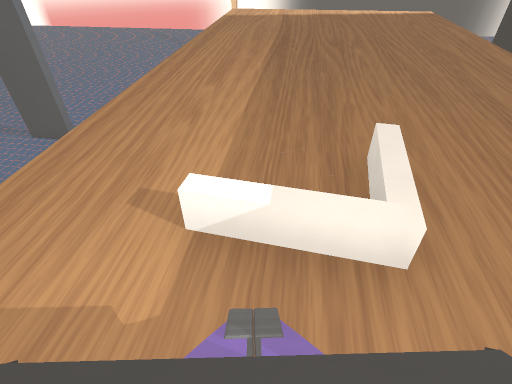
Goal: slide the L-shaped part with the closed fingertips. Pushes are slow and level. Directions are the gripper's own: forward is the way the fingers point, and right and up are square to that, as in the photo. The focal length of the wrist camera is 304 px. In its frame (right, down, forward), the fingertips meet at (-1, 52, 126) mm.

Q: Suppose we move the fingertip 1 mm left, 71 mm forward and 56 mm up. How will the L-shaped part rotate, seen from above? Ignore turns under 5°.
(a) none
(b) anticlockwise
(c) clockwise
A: c

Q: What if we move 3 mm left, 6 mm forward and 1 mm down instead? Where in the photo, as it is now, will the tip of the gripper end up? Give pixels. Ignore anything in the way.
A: (246, 312)
